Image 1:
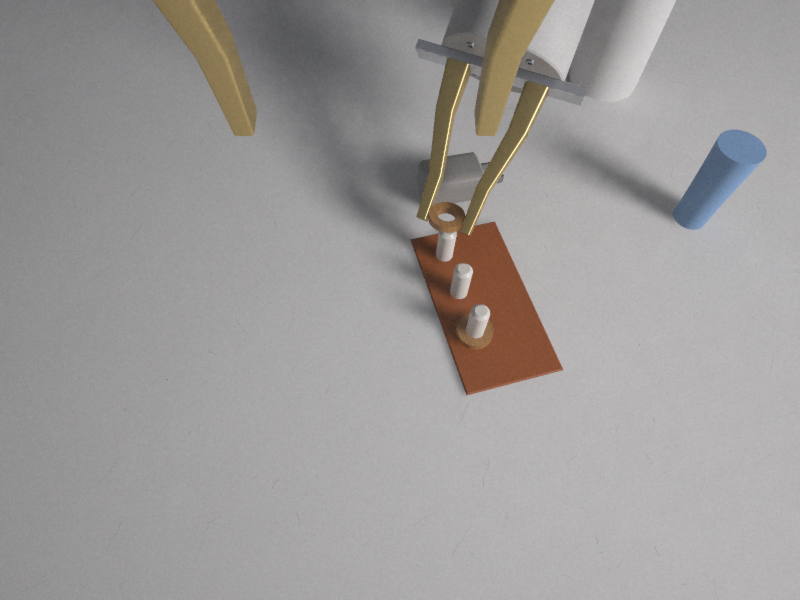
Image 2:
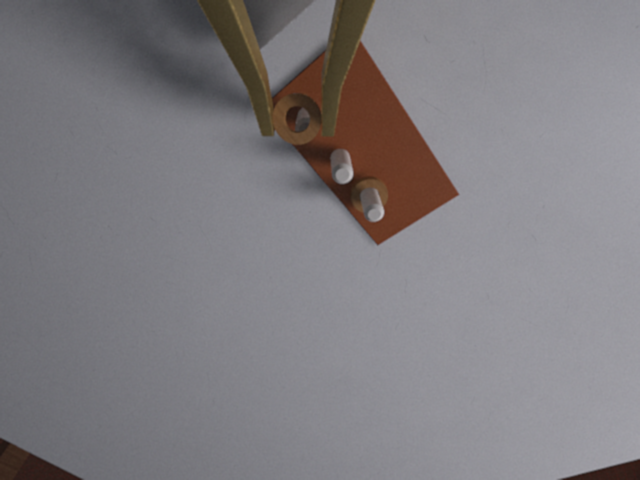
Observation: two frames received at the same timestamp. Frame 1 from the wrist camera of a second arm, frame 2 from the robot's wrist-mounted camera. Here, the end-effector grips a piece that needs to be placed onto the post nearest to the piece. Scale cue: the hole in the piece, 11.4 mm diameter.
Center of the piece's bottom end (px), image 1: [446, 220]
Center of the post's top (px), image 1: [448, 230]
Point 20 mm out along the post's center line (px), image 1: [452, 208]
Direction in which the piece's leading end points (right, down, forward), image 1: [-0.04, 0.61, 0.79]
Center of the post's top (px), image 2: [306, 130]
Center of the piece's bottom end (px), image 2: [297, 118]
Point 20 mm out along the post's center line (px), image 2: [304, 143]
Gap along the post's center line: 1.4 mm
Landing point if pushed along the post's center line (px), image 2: [298, 117]
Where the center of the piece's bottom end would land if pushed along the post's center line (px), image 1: [445, 221]
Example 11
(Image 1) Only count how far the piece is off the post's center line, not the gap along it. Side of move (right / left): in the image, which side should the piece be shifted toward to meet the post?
Right
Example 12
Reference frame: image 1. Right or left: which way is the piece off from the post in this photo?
It's off to the left.
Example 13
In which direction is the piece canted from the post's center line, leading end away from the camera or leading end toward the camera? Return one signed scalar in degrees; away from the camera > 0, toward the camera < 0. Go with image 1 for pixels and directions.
-7
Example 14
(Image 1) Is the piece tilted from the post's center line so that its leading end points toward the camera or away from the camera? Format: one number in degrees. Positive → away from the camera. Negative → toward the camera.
-7
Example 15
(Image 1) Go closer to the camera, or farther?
Closer.
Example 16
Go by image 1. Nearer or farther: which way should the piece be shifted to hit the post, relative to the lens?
Nearer
